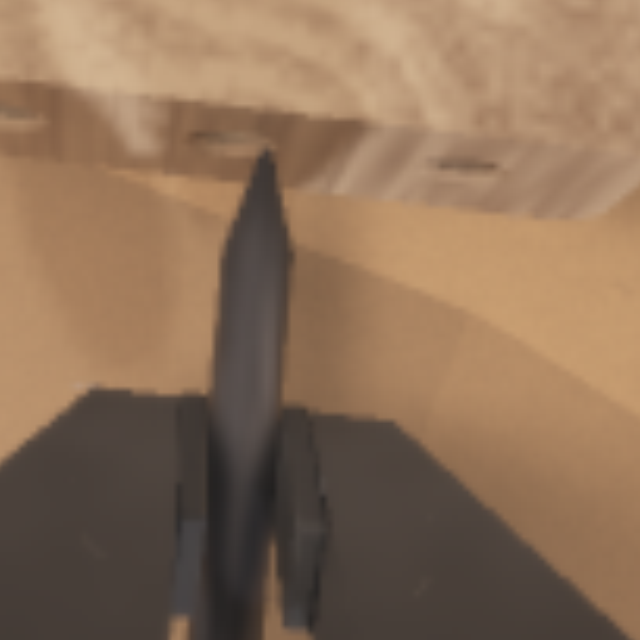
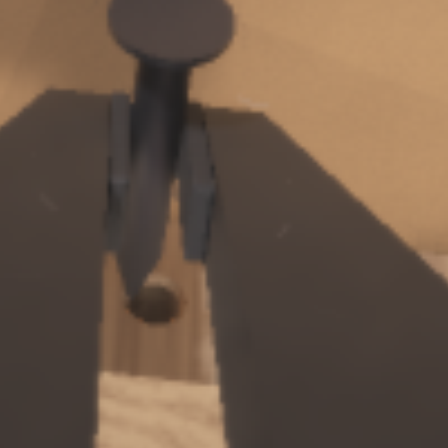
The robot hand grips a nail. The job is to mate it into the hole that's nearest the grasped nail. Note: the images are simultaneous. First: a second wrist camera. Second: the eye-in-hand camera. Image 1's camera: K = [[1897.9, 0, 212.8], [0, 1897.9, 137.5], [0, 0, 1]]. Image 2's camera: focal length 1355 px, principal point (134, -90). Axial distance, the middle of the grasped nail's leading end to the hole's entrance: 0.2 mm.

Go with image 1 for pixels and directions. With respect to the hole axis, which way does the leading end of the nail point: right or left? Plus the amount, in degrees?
Left, 1°

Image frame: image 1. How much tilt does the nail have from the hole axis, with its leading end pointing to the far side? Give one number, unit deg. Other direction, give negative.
+5

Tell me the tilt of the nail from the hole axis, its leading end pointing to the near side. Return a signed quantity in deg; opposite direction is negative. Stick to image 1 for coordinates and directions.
-5
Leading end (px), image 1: (266, 150)
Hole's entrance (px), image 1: (231, 144)
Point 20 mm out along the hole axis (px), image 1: (202, 418)
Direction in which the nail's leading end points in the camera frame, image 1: [0.09, -0.94, 0.34]
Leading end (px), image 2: (130, 296)
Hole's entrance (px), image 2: (154, 299)
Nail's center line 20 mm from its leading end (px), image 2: (149, 167)
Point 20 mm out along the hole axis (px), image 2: (177, 158)
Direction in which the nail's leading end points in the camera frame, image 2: [-0.09, 0.80, 0.59]
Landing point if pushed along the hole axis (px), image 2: (130, 297)
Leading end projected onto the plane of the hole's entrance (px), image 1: (267, 147)
